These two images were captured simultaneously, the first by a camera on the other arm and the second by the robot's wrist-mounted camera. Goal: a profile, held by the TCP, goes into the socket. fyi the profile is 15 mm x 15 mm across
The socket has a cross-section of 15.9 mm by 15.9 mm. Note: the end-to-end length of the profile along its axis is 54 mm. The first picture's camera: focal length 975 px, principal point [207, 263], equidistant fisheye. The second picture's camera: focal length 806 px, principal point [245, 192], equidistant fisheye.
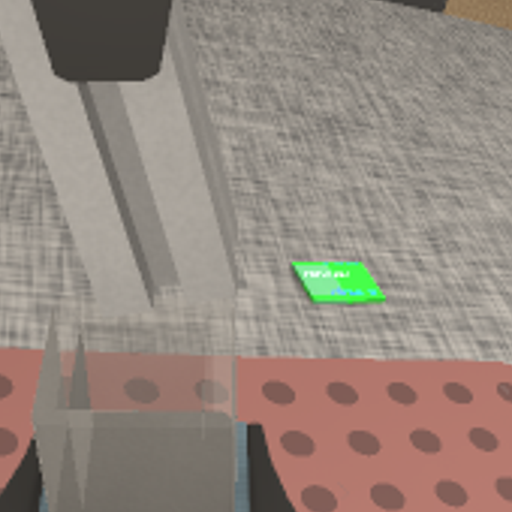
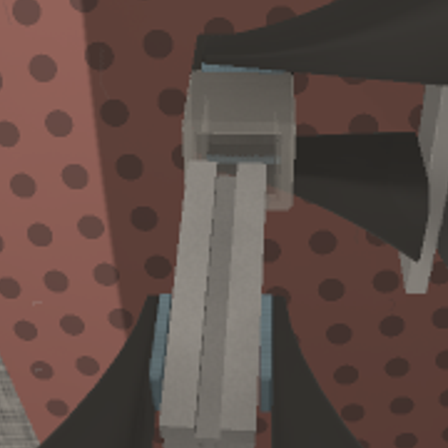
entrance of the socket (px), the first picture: [138, 357]
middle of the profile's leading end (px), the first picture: [173, 266]
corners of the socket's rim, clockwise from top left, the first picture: [80, 315], [204, 316], [203, 404], [66, 403]
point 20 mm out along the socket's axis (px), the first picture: [129, 220]
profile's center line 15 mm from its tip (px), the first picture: [138, 155]
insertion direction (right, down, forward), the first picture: [0.00, 0.80, 0.60]
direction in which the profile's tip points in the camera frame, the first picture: [0.23, 0.79, 0.56]
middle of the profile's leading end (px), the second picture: [227, 186]
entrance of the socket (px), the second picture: [238, 167]
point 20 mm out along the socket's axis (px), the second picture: [235, 229]
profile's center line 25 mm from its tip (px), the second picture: [219, 294]
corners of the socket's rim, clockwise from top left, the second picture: [200, 136], [277, 137], [274, 197], [202, 195]
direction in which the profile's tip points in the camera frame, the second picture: [0.05, -0.78, 0.62]
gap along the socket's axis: 12 mm
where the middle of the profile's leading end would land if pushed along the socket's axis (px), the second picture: [229, 150]
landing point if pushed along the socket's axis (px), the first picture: [176, 347]
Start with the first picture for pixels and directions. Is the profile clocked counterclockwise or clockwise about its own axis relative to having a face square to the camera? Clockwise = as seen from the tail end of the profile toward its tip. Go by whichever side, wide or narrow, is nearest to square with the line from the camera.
clockwise
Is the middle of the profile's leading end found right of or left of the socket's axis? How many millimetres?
5 mm right
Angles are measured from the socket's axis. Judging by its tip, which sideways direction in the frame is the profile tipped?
Right
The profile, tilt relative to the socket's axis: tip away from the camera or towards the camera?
towards
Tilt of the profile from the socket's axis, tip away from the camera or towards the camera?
towards
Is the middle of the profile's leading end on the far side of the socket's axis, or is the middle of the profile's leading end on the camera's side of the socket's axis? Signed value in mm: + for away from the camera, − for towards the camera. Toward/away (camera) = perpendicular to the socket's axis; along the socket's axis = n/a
2
